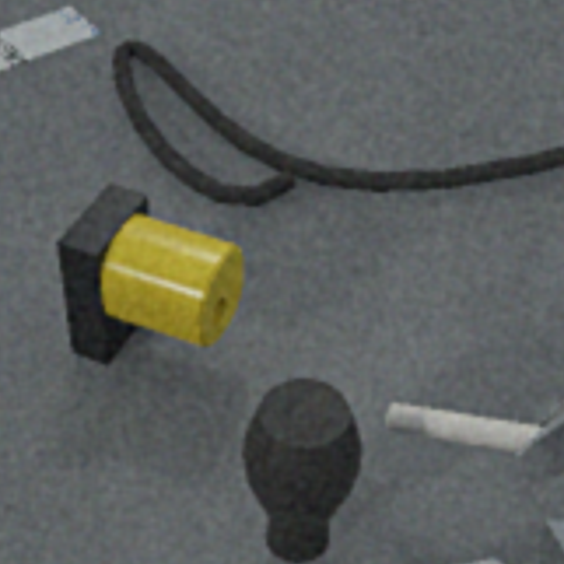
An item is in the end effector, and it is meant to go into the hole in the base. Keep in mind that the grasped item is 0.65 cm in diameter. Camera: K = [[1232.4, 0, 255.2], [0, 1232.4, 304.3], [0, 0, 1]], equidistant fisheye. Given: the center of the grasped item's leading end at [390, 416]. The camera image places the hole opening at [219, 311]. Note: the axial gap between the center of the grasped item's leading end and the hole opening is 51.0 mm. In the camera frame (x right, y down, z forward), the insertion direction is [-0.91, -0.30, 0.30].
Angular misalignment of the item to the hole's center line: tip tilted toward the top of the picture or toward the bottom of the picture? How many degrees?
Down, 9°
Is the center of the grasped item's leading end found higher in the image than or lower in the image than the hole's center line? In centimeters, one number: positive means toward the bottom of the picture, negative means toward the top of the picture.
1.06
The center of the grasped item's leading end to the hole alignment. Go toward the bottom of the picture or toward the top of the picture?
Up
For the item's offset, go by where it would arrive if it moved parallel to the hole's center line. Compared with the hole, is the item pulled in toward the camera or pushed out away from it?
Pulled in
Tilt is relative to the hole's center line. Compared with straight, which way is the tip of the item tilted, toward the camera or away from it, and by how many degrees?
Away from the camera, 12°
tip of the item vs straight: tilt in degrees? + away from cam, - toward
+12°
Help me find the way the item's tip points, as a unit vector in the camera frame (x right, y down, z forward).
[-0.87, -0.12, 0.48]
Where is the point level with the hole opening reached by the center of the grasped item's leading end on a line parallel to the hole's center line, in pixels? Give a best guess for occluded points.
[193, 348]
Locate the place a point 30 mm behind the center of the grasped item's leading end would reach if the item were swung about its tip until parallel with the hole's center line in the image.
[513, 458]
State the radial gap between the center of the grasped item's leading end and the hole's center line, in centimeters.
1.40 cm
